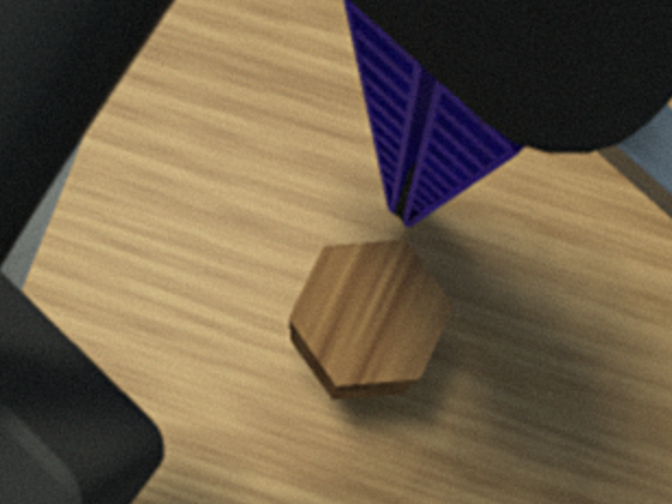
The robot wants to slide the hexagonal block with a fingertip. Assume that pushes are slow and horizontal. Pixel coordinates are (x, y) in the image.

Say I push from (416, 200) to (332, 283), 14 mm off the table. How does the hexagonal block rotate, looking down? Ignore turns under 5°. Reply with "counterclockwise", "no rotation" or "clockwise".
counterclockwise
